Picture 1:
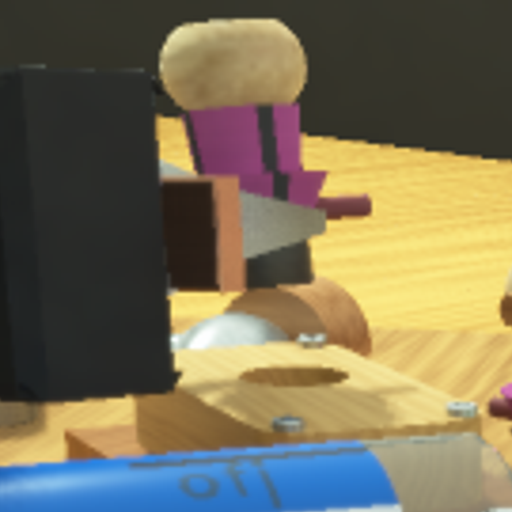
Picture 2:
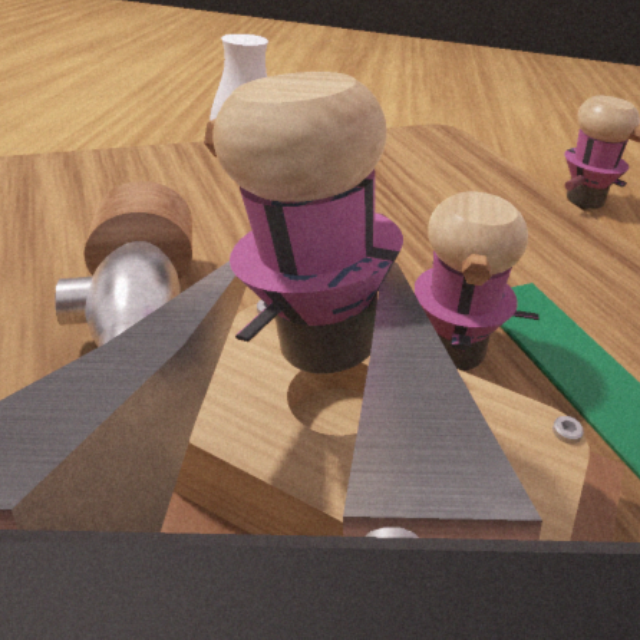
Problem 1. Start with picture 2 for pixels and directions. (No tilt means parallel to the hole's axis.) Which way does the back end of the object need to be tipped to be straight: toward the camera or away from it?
The back end needs to be tipped toward the camera.

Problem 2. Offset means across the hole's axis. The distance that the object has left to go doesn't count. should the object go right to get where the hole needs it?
yes

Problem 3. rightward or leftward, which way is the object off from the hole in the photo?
leftward

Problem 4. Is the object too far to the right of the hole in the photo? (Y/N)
N

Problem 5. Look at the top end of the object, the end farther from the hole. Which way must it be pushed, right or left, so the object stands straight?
Right

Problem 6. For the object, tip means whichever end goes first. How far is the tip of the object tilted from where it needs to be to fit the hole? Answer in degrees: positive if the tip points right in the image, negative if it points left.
+10°

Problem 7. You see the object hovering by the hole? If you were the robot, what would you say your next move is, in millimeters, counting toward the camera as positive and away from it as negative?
-4.4 mm

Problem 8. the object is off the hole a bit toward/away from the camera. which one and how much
toward, 4.4 mm

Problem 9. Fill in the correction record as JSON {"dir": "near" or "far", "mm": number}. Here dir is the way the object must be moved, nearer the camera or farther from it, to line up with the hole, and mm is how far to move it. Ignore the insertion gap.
{"dir": "far", "mm": 4.4}
